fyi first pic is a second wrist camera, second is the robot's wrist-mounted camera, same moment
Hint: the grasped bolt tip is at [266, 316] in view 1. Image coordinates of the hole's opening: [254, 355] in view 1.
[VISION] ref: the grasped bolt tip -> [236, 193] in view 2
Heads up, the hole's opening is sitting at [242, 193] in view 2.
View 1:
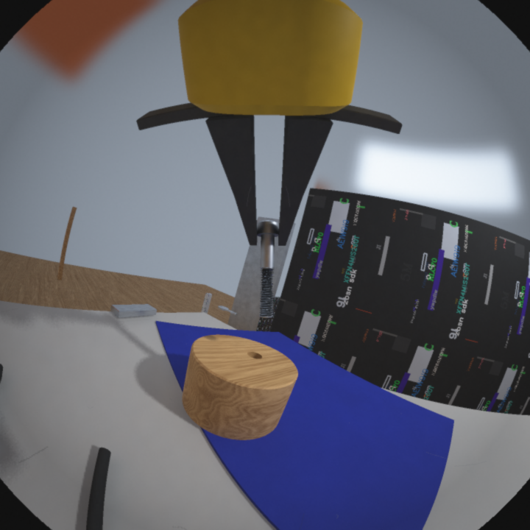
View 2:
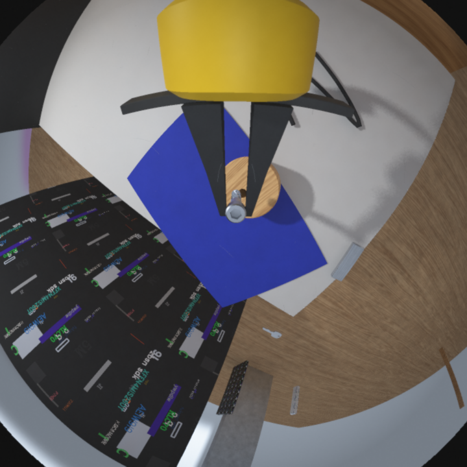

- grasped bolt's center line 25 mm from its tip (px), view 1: [267, 280]
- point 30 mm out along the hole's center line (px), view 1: [265, 318]
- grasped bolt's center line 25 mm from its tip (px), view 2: [236, 199]
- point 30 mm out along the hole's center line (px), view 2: [236, 197]
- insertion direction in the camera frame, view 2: [0.27, -0.36, 0.89]
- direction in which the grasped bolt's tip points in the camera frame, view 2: [0.02, -0.43, 0.90]
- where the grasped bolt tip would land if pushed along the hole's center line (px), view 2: [243, 189]
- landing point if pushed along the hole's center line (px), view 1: [253, 357]

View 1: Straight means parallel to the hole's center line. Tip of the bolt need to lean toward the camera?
No

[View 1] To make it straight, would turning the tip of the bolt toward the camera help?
No

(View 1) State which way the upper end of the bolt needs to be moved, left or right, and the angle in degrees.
Right, 15 degrees

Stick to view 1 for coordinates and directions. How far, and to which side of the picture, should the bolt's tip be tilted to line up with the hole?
15° to the left

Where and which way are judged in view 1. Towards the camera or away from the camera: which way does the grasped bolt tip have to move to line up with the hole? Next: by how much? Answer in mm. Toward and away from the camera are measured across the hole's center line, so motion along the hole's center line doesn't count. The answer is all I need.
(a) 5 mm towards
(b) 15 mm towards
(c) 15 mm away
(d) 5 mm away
d

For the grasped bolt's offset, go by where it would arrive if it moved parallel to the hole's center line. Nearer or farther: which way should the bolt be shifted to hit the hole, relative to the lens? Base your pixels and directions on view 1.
Farther
